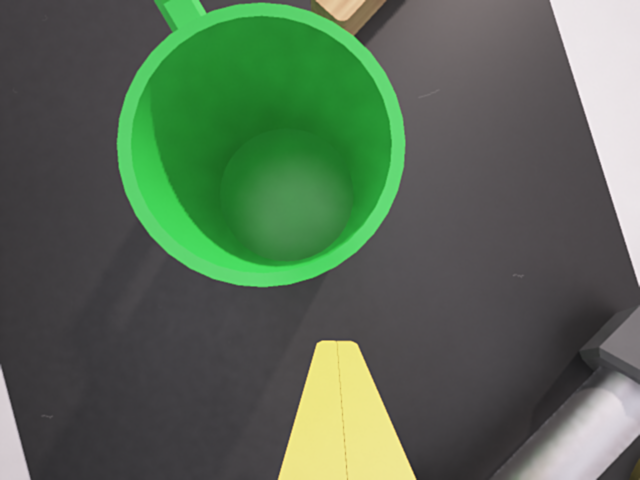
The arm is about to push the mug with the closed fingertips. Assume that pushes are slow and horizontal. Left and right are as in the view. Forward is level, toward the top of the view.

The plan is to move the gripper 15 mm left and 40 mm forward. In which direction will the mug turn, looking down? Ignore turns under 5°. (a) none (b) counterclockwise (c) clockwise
a

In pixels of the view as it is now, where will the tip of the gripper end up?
(298, 243)

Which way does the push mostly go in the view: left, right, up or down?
up

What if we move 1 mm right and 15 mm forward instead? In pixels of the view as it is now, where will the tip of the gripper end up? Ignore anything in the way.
(339, 305)
